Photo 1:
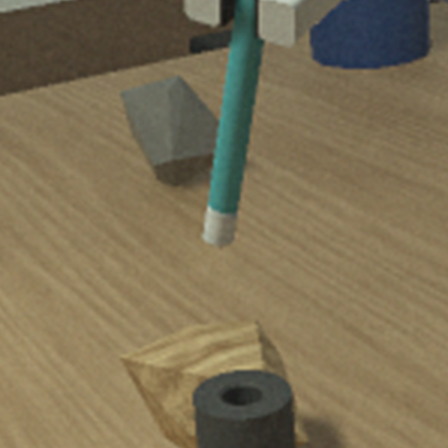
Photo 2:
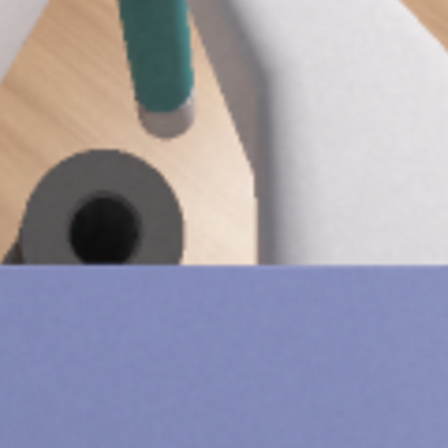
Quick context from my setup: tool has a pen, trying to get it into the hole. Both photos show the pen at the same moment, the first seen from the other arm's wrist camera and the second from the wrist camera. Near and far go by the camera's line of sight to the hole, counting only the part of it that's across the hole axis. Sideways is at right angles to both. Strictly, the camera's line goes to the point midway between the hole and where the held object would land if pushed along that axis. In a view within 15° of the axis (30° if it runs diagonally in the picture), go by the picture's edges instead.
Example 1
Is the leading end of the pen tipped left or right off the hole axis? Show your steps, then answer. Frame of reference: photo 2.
Leading end at (167, 113)
20 mm back along its center line: (158, 43)
If it were straight, that would be at (199, 42)
The difference has a component of 36.9 px left
At about 8.87 px/mm, that's 36.9 / 8.87 = 4.2 mm
Its upper end leans asin(4.2 / 20) = 12° that way, so its leading end points right
So: Right

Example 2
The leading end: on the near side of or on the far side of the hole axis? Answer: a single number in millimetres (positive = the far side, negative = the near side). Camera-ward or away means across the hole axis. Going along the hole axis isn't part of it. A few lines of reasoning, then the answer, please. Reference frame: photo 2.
Photo 2: leading end at (167, 113), hole at (104, 231)
Photo 1: leading end at (217, 241), hole at (242, 393)
Let g be the gap along the axis, d the offset away from photo 2's camera, and s the offset to the right in photo 2
s ≈ 1.5 mm
In photo 2 it looks 15.3 mm out along the axis: 0.32 g + 0.95 d - 0.01 s = 15.3
In photo 1 it looks 36.0 mm out along the axis: 0.87 g - 0.31 d + 0.37 s = 36.0
Solving: g = 41.5 mm, d = 2.1 mm
So: +2.1

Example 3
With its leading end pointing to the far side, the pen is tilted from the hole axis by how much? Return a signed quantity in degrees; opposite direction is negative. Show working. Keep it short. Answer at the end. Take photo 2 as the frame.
Leading end at (167, 113)
20 mm back along its center line: (158, 43)
If it were straight, that would be at (199, 42)
The difference has a component of 15.9 px to the near side
At about 8.17 px/mm, that's 15.9 / 8.17 = 1.9 mm
Its upper end leans asin(1.9 / 20) = 5° that way, so its leading end points to the far side
So: +5

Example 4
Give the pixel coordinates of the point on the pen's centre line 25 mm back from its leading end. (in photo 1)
(232, 146)

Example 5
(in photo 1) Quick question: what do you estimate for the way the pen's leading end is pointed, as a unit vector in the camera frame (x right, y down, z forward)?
[-0.11, 0.89, 0.44]

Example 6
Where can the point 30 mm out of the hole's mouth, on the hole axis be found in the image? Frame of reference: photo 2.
(135, 158)

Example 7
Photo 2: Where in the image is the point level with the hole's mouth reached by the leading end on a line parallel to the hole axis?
(119, 222)

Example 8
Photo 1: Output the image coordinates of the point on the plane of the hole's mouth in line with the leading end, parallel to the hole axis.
(231, 394)

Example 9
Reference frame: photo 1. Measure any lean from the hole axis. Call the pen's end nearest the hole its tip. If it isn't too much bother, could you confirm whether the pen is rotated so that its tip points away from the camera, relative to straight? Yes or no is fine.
Yes

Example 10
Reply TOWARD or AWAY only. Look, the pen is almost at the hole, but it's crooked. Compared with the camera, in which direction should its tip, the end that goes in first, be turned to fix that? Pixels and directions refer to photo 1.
TOWARD
